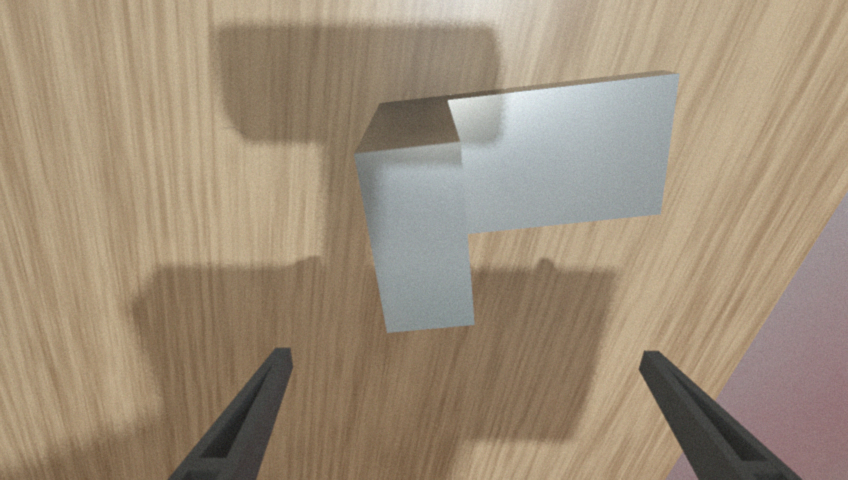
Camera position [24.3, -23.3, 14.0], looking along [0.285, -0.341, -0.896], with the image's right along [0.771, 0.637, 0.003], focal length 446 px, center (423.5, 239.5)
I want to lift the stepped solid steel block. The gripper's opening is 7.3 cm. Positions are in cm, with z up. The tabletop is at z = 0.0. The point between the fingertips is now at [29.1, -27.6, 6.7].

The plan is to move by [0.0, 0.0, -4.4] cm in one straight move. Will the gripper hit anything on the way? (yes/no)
no

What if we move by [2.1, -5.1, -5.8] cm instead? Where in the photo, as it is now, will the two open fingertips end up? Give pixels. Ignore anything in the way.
[307, 360] and [500, 361]
